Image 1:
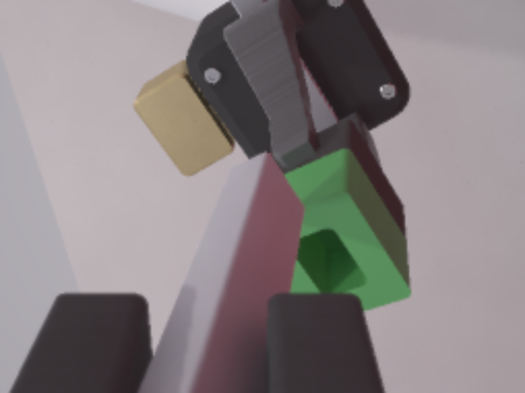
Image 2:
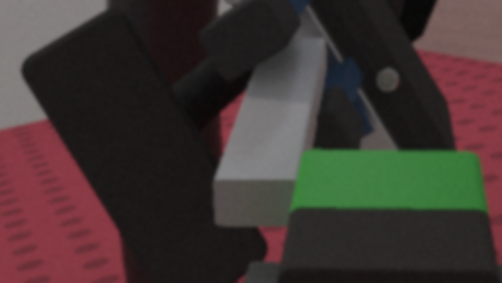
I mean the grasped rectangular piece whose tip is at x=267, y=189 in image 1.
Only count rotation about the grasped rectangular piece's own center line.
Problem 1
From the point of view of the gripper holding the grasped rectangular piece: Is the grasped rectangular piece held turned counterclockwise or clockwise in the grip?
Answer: counterclockwise
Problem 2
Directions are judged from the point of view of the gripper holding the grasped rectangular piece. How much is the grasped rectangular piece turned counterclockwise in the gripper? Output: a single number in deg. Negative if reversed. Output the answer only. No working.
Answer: +32
